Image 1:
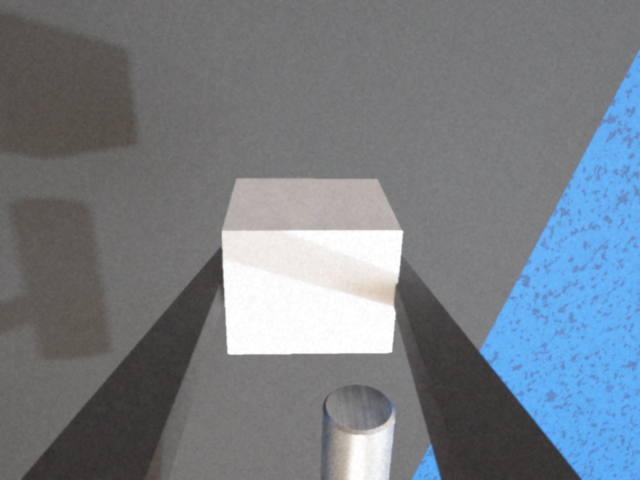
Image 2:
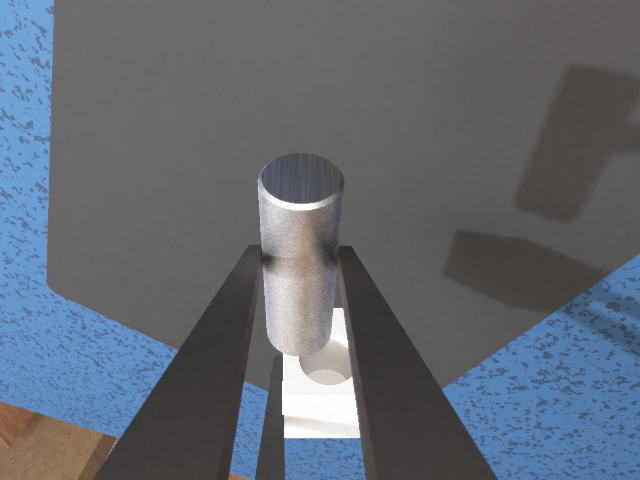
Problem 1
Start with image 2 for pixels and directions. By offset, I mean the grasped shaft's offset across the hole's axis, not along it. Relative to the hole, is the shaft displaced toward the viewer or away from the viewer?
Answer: Toward the viewer
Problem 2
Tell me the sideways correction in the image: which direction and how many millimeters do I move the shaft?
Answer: Right, 11.6 mm
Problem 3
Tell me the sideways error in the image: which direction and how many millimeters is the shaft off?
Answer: Left, 11.6 mm
